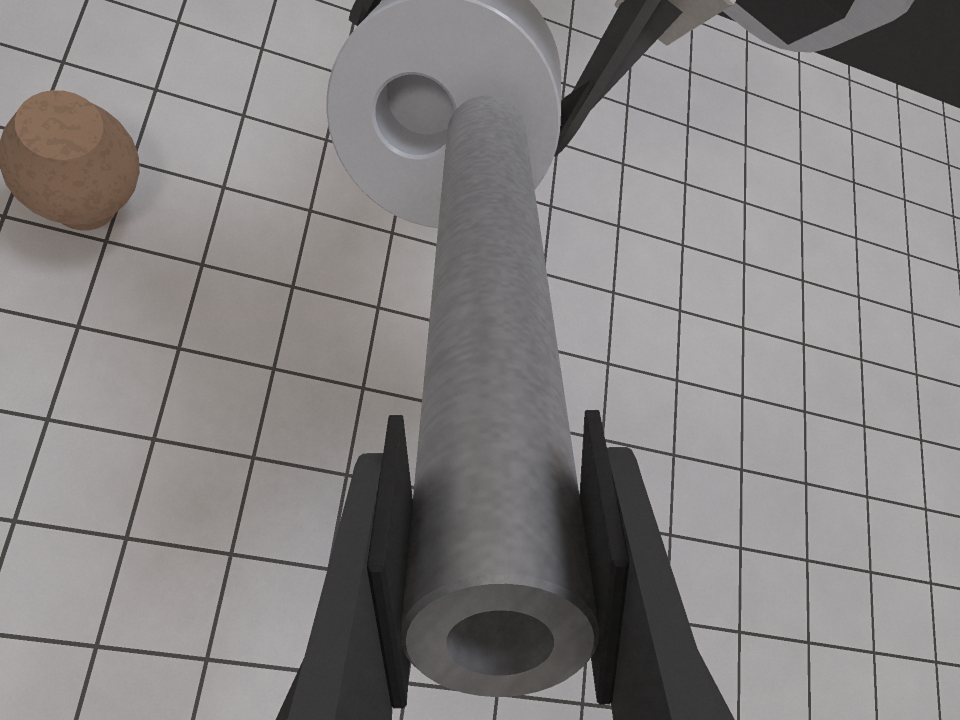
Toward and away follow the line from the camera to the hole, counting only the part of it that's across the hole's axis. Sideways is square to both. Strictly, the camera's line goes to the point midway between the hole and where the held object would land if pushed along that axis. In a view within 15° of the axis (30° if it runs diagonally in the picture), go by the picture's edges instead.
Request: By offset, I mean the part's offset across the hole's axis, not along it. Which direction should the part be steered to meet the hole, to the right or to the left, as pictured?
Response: It should be steered to the left.
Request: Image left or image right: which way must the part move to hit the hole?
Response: Image left
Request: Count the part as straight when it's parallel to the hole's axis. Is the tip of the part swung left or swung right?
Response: It's swung left.
